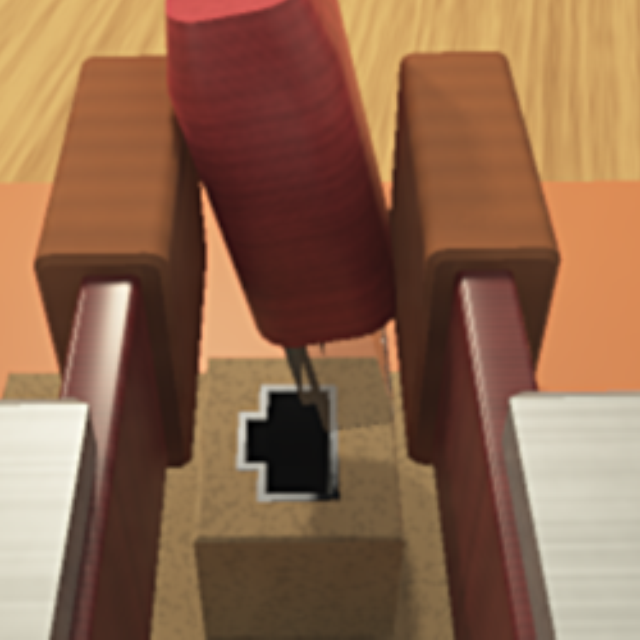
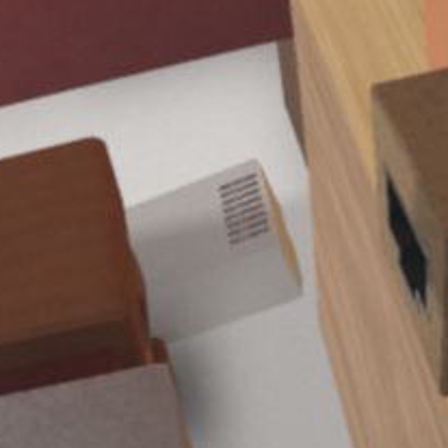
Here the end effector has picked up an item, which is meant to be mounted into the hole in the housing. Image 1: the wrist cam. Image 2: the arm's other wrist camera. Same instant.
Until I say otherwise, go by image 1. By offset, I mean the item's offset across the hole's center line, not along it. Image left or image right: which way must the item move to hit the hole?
Image left
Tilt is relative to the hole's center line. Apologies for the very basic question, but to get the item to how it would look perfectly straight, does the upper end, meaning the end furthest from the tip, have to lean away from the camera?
No
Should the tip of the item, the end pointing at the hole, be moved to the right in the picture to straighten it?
No
